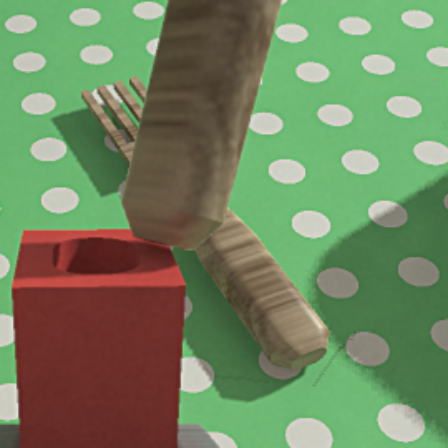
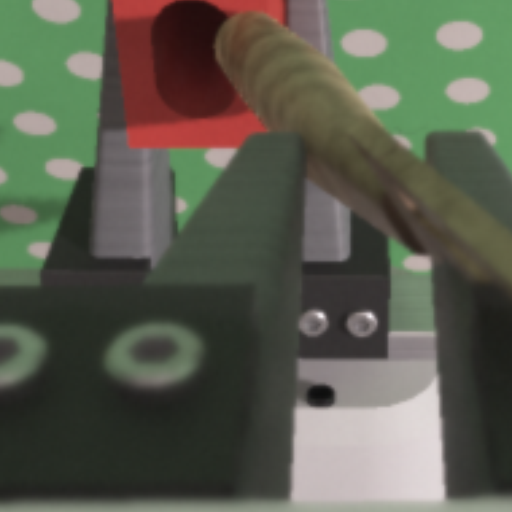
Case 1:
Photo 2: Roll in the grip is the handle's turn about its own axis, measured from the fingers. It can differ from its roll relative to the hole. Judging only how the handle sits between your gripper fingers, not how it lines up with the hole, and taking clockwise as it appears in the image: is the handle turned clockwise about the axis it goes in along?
No
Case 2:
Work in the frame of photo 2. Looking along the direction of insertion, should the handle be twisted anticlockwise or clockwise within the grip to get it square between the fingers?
clockwise
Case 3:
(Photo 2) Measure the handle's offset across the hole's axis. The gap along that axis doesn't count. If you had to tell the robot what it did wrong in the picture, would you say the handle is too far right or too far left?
I'd say it's too far right.
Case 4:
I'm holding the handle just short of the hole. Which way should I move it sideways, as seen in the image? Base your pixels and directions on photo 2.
Left.
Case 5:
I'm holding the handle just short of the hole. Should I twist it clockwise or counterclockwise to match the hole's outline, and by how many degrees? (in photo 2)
Clockwise, 30.3 degrees.
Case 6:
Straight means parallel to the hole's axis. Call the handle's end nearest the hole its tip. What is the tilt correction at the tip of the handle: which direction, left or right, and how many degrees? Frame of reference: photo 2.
Right, 9.6°
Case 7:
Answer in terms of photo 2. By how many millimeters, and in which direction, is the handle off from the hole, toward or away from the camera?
2 mm toward the camera
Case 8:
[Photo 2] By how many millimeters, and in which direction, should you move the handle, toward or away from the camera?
2 mm away from the camera
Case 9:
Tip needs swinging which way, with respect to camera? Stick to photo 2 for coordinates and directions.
Toward the camera.
